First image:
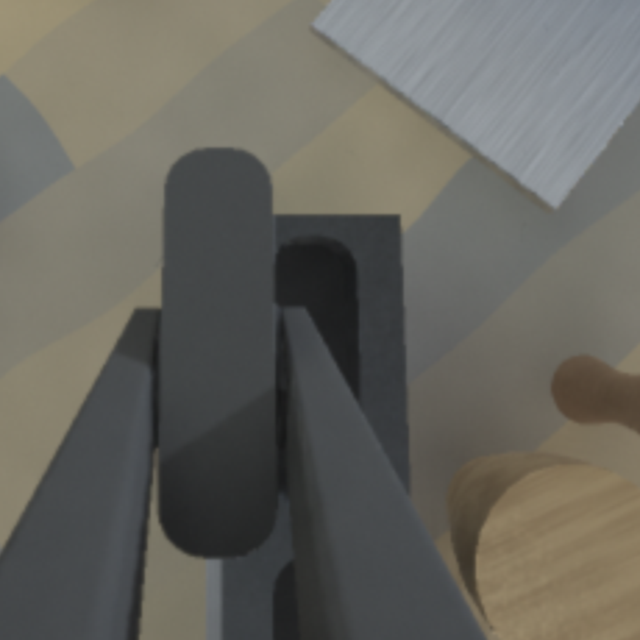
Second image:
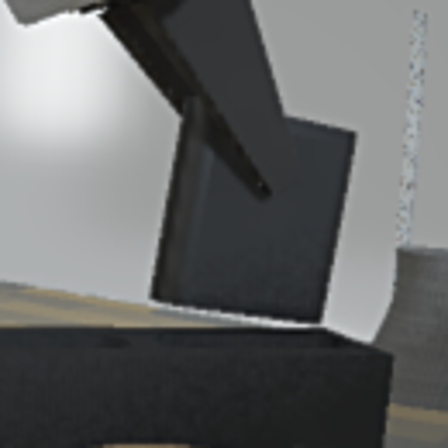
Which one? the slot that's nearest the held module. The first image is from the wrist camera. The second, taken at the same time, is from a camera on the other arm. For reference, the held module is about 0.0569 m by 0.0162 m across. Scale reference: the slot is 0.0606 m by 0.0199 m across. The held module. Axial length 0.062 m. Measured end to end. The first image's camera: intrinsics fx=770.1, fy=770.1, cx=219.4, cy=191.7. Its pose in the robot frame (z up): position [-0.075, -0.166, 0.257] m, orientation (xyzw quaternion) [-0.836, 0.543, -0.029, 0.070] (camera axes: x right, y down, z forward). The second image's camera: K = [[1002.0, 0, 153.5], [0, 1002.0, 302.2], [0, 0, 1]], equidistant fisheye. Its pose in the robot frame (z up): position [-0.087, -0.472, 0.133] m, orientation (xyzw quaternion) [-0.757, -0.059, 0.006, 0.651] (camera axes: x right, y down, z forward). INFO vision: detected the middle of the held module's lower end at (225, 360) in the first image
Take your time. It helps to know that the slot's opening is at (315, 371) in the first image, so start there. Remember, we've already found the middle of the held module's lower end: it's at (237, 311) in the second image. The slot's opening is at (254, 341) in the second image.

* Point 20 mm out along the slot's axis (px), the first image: (324, 379)
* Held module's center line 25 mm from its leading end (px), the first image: (222, 354)
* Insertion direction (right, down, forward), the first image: [0.03, 0.15, 0.99]
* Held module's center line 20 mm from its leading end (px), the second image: (249, 248)
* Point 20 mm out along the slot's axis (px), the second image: (260, 272)
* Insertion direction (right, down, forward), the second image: [-0.07, 0.99, 0.15]
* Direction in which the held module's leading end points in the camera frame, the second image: [-0.18, 0.98, 0.12]
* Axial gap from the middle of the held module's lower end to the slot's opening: 5.1 mm
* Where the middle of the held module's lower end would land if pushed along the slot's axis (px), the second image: (235, 328)
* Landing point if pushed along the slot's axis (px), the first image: (225, 359)

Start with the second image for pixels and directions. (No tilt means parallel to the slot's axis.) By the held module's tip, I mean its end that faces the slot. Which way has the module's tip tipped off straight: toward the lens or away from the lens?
Toward the lens, by 3°.

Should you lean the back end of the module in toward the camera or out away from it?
toward

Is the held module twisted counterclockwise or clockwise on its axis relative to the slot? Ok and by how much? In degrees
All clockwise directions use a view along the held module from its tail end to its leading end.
0°

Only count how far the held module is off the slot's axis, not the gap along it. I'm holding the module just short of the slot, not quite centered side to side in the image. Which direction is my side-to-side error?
Leftward.

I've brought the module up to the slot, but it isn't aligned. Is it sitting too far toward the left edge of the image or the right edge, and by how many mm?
The left edge, 6.0 mm

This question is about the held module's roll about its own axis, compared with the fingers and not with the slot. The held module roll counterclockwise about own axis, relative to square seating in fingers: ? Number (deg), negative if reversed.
0

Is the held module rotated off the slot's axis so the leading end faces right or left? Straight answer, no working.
Left

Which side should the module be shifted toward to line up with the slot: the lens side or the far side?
the lens side

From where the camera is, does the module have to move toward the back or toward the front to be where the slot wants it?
front

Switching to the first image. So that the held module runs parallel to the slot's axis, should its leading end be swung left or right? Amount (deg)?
0°

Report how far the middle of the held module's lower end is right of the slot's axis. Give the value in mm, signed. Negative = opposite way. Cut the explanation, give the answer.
-20.0

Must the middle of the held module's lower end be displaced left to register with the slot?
No
